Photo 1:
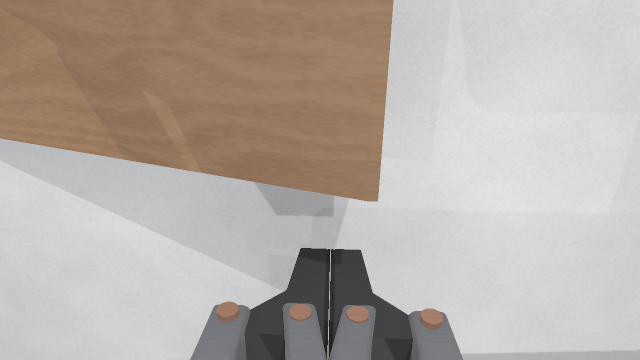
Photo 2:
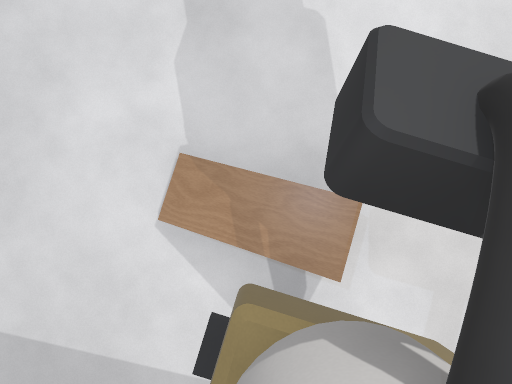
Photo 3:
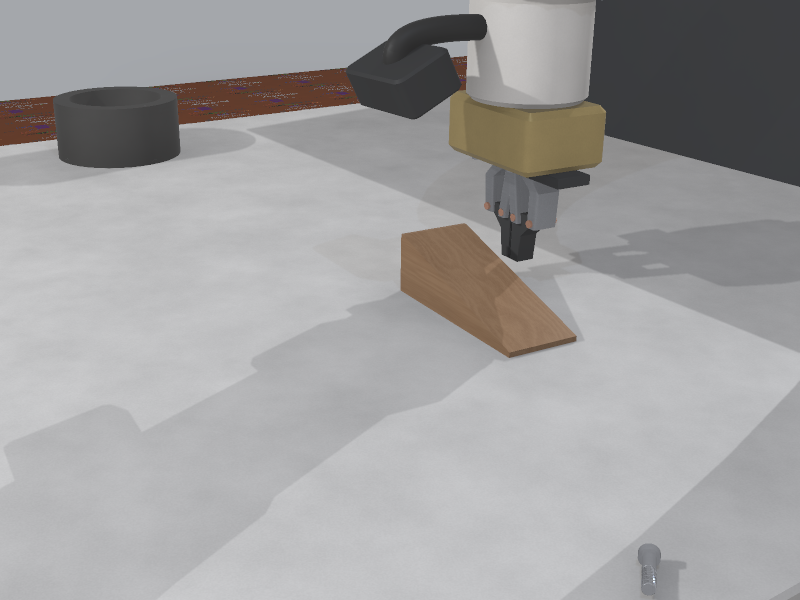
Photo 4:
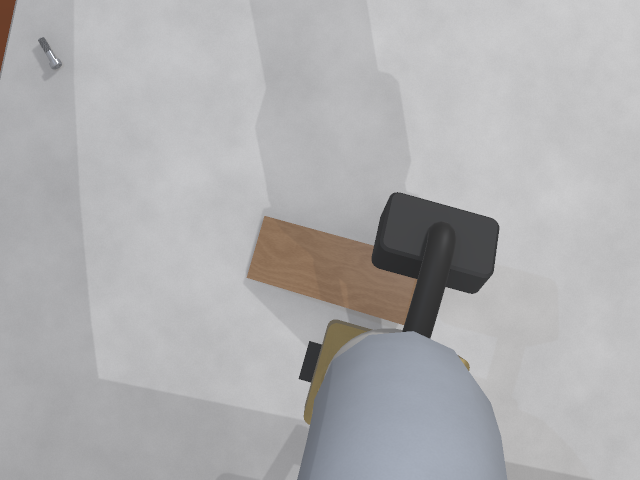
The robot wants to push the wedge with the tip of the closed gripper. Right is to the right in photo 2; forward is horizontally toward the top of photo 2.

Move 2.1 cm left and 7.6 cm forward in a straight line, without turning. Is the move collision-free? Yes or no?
No
